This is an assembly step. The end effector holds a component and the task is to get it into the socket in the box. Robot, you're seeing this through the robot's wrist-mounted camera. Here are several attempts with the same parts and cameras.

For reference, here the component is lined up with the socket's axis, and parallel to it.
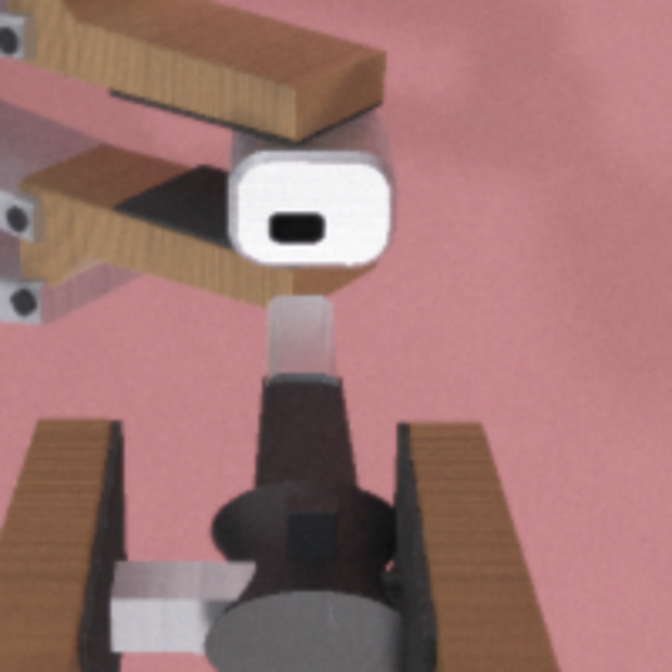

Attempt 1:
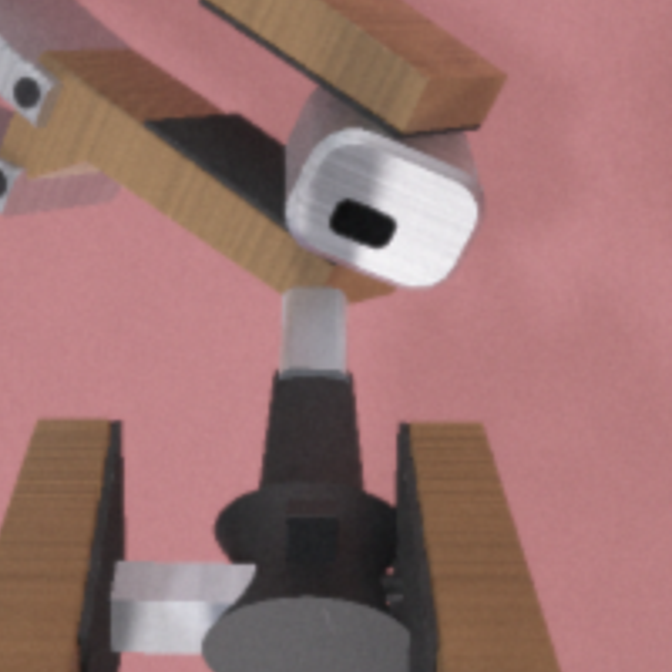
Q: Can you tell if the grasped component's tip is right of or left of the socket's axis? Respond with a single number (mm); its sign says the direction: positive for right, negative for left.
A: -7

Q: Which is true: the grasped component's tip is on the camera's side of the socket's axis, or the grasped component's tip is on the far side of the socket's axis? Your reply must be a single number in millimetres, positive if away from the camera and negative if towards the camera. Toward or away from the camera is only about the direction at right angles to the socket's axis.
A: 10

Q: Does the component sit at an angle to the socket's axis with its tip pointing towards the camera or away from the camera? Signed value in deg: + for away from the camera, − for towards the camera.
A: -1.3

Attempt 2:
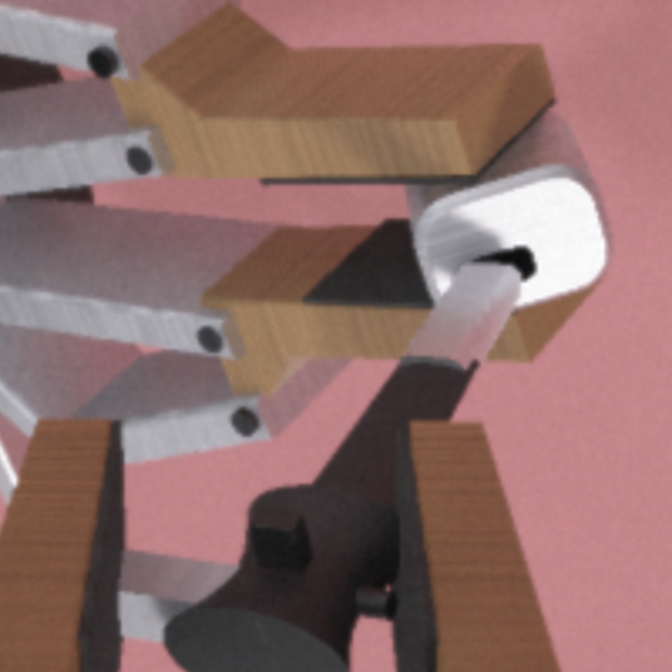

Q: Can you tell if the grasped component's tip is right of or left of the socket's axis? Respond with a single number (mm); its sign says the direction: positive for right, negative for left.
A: -2

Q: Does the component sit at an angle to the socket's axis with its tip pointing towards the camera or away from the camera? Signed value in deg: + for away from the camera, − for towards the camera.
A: -1.0

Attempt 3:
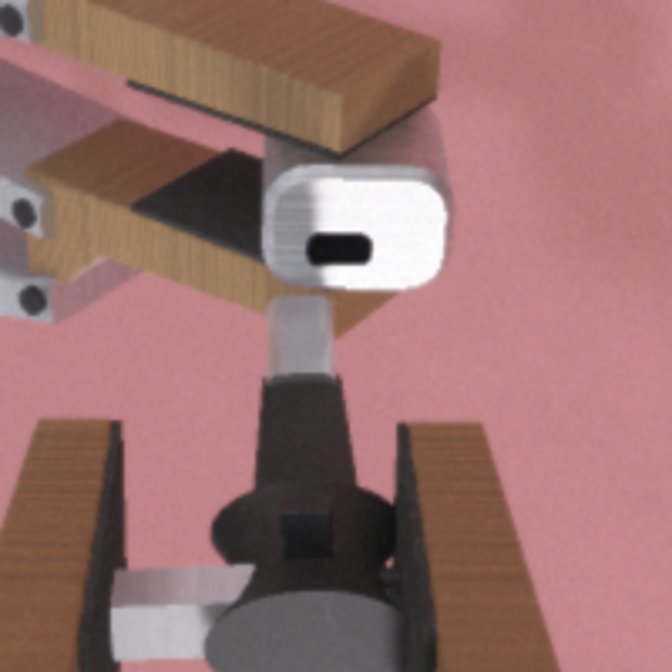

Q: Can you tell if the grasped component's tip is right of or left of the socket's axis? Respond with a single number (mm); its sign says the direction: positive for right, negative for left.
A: -5

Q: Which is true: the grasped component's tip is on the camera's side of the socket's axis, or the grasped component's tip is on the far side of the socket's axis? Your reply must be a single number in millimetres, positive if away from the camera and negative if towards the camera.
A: 9

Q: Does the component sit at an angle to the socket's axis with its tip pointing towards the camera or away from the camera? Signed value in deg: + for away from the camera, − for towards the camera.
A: 5.7
